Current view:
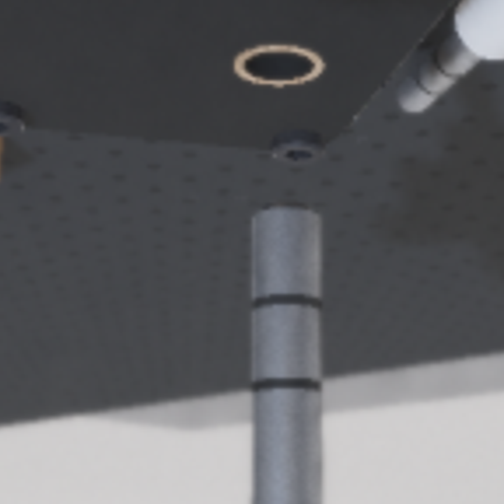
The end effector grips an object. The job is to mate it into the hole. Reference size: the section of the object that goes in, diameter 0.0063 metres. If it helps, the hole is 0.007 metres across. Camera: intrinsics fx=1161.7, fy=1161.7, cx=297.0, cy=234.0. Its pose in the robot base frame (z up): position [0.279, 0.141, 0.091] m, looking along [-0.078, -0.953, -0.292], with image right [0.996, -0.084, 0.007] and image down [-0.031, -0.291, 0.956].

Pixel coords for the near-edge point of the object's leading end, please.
(286, 201)
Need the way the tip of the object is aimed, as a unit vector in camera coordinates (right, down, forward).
[-0.01, -0.96, 0.29]
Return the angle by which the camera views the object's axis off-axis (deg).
72°
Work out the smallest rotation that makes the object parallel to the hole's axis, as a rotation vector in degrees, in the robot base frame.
[0, 0, 0]
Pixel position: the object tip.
(286, 208)
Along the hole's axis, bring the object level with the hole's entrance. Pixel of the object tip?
(285, 67)
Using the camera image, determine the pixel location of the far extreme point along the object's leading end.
(286, 215)
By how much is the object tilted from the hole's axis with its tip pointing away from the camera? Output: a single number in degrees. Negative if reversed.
0
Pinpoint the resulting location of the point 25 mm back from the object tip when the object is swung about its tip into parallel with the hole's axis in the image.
(287, 479)
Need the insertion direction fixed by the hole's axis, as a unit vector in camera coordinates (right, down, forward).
[-0.01, -0.96, 0.29]
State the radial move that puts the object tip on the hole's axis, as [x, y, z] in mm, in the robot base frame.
[-0.6, 0.3, 0.0]
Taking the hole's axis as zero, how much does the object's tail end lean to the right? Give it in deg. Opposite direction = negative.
0
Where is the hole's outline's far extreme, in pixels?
(278, 81)
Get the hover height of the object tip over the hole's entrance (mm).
15 mm
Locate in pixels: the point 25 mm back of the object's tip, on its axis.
(287, 479)
